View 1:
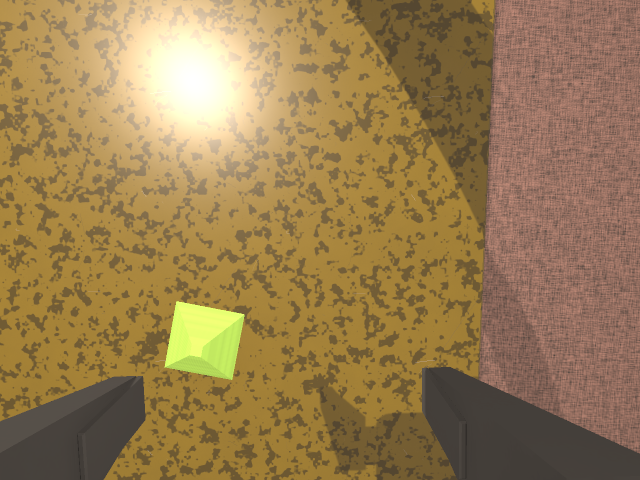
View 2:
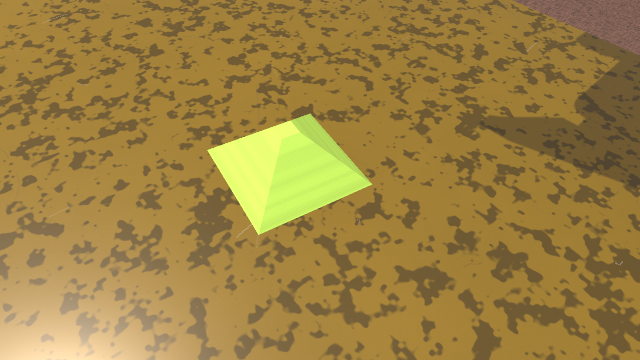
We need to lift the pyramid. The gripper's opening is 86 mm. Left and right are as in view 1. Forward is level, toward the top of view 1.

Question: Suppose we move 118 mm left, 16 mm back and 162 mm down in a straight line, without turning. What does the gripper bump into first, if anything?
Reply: Nothing
